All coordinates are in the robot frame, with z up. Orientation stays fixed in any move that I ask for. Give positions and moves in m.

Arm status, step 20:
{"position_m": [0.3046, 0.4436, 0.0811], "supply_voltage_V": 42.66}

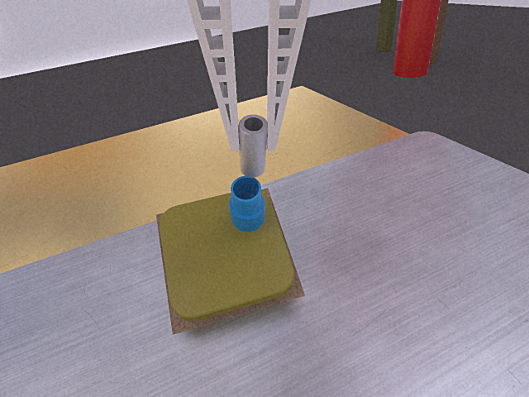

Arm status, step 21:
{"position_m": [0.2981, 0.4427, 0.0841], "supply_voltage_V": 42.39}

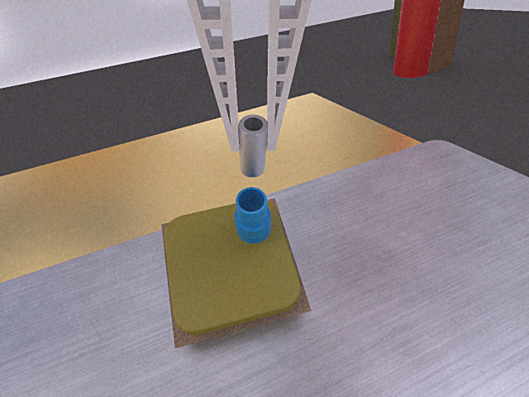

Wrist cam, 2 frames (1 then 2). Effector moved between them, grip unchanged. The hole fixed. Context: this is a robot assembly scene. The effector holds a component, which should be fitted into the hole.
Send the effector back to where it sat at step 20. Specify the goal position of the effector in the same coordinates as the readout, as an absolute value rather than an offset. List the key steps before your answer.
Now at [0.2981, 0.4427, 0.0841]
Move by [0.0065, 0.0009, -0.0030]
x: 0.2981 + 0.0065 = 0.3046
y: 0.4427 + 0.0009 = 0.4436
z: 0.0841 - 0.0030 = 0.0811
=> [0.3046, 0.4436, 0.0811]
